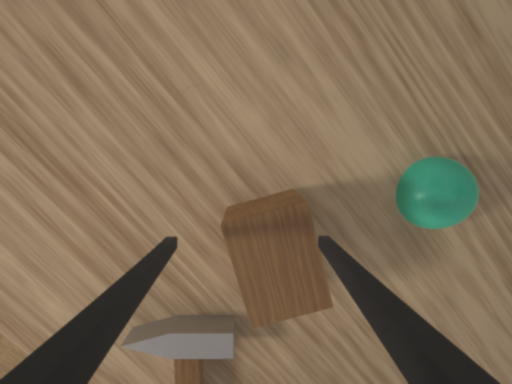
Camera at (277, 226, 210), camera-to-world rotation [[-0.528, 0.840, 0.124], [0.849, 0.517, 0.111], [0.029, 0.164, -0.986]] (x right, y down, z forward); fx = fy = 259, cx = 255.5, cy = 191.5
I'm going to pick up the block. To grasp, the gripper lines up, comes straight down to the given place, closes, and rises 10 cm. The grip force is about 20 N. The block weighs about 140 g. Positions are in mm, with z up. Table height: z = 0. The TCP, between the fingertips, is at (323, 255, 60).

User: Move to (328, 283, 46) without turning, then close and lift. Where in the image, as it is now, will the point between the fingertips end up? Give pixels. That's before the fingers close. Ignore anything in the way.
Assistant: (280, 260)

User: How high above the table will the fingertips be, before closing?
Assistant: 46 mm

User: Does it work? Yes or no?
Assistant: Yes

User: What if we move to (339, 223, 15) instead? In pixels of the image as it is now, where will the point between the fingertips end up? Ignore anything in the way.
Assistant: (202, 216)

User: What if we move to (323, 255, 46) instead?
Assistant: (248, 233)

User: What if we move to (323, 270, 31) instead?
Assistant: (266, 237)

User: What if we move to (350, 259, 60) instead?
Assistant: (231, 279)
